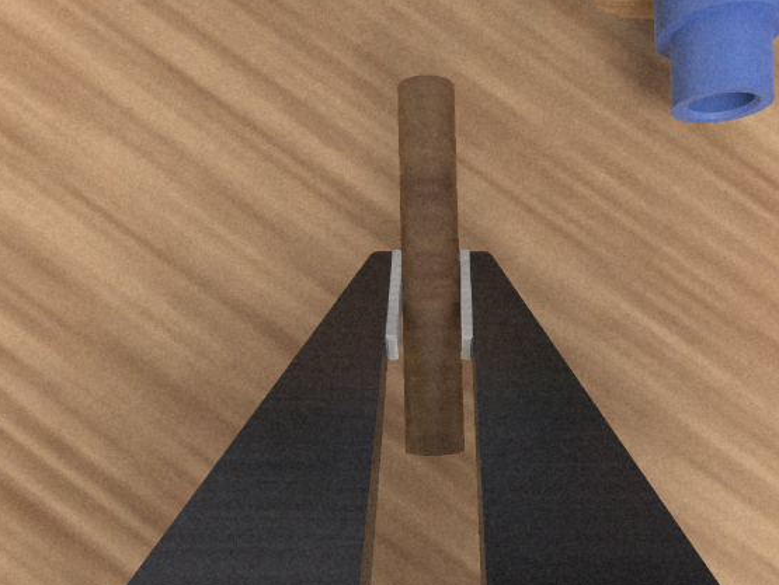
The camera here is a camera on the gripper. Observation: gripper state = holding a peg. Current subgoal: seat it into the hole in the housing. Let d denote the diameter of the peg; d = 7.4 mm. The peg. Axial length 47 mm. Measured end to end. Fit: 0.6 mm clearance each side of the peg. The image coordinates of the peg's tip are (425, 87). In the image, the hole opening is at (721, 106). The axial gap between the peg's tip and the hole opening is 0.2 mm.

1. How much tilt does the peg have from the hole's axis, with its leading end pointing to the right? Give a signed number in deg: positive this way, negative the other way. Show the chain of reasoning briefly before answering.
Leading end at (425, 87)
30 mm back along its center line: (431, 317)
If it were straight, that would be at (425, 317)
The difference has a component of 5.9 px to the right
At about 7.62 px/mm, that's 5.9 / 7.62 = 0.8 mm
Its back end leans asin(0.8 / 30) = 2° that way, so its leading end points to the left
Answer: -2
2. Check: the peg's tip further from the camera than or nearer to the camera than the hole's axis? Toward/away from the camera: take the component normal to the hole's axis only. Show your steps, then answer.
Leading end at (425, 87), hole at (721, 106)
Gap along the axis ≈ 0.2 mm
Pushed straight in, it lands at (425, 85)
Its miss has a component of 46.9 px nearer to the camera
Scale that way ≈ 2.86 px/mm
Offset = 46.9 / 2.86 = 16.4 mm
Answer: Nearer
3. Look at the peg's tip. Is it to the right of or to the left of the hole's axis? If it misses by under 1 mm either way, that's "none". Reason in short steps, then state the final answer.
Leading end at (425, 87), hole at (721, 106)
Gap along the axis ≈ 0.2 mm
Pushed straight in, it lands at (425, 85)
Its miss has a component of 295.1 px to the left
Scale that way ≈ 7.56 px/mm
Offset = 295.1 / 7.56 = 39.0 mm
Answer: Left
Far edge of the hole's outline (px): (714, 117)
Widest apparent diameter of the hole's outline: 67 px
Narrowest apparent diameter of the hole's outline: 21 px
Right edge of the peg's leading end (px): (453, 84)
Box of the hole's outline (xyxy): [688, 94, 755, 117]
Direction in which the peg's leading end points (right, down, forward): [-0.03, -1.00, 0.06]
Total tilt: 1°
